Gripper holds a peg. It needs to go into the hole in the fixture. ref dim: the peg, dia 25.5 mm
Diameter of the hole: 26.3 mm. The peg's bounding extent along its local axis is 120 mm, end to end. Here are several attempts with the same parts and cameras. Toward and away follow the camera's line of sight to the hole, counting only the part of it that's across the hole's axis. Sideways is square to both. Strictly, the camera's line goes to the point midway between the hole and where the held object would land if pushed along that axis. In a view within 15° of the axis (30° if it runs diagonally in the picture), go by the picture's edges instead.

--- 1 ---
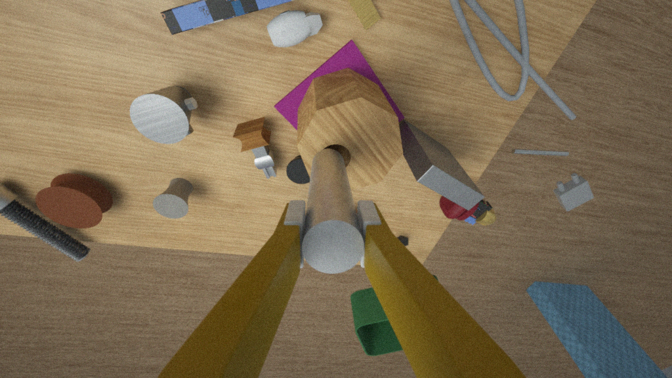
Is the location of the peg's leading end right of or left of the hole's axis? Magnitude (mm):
5.9 mm left
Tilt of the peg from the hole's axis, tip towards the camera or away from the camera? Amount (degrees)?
17° away
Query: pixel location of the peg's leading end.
x=328, y=164
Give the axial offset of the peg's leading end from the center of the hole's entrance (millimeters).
9.8

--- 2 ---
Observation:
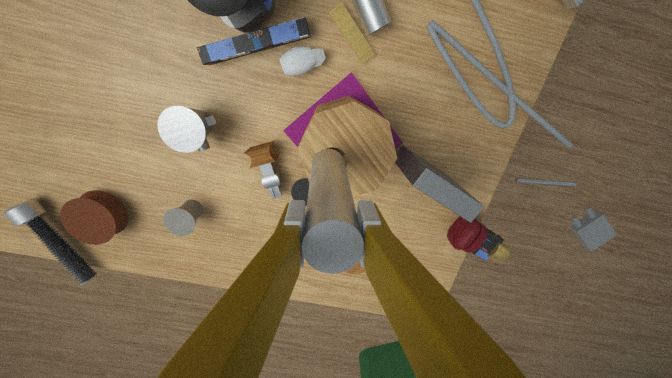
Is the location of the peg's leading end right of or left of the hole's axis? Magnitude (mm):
3.5 mm left
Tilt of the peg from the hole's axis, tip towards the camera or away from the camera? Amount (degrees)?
0°
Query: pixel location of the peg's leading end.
x=328, y=164
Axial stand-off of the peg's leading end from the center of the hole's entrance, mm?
Can't tell exactly at this size: about 12 to 39 mm. A closer look would settle it.

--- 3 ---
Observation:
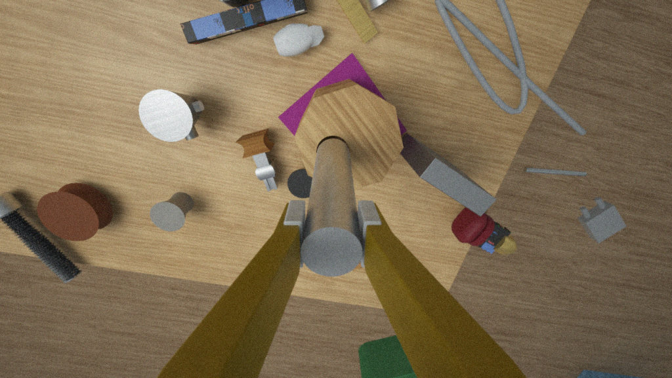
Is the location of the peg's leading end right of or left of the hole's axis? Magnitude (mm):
0.1 mm right
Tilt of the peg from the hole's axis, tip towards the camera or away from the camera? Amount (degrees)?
3° towards
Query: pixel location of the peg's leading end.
x=333, y=154
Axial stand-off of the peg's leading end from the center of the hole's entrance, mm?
Can't tell exactly at this size: about 0 to 20 mm. A closer look would settle it.

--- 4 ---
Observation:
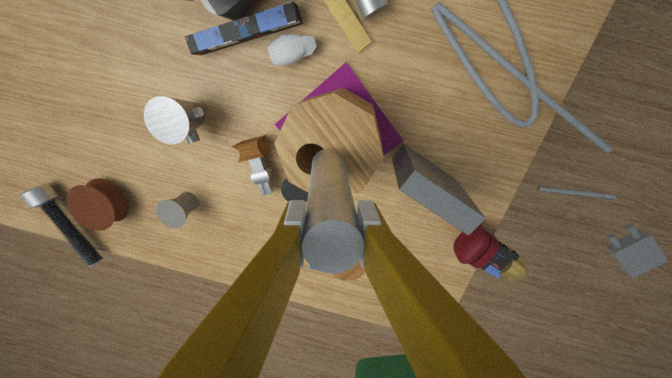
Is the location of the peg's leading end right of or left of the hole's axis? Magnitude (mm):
13.2 mm right
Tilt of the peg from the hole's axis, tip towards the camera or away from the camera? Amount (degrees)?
5° away
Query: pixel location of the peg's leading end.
x=328, y=164
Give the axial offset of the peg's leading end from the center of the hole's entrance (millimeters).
3.6

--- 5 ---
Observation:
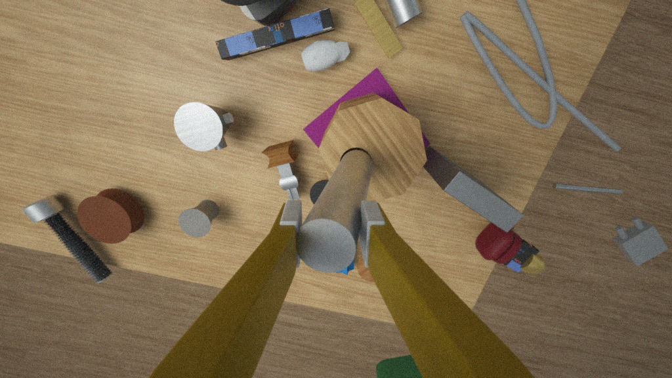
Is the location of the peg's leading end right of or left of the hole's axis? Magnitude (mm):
0.2 mm right
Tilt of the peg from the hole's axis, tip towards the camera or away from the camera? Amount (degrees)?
1° away
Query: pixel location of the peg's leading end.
x=356, y=165
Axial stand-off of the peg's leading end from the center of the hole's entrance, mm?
Can't tell exactly at this size: about 0 to 21 mm. A closer look would settle it.

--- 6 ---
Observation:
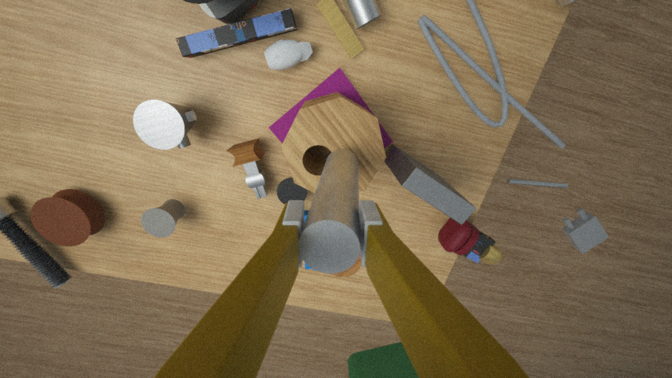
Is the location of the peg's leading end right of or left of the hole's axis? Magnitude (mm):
19.0 mm right
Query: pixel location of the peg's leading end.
x=342, y=164
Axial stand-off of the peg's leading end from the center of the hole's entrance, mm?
Can't tell exactly at this size: about 2 to 28 mm. A closer look would settle it.

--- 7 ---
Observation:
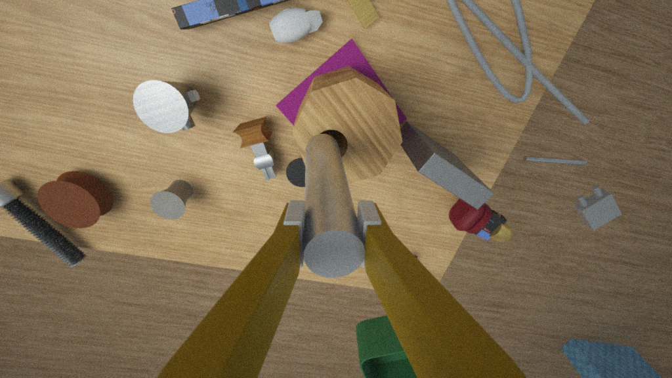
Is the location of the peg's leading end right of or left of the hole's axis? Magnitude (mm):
6.9 mm left
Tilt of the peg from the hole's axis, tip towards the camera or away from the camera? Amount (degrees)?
0°
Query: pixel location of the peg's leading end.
x=322, y=149
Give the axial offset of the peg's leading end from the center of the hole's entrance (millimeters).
7.8

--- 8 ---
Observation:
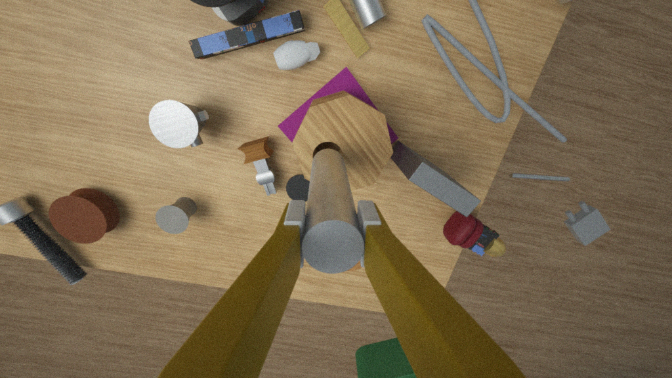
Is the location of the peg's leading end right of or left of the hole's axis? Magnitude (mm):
0.0 mm
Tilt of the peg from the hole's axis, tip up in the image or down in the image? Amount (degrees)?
0°
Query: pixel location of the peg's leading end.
x=328, y=164
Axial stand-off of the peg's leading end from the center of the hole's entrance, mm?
Can't tell exactly from nearly end-on: about 11 to 37 mm. A look from the side would settle it.
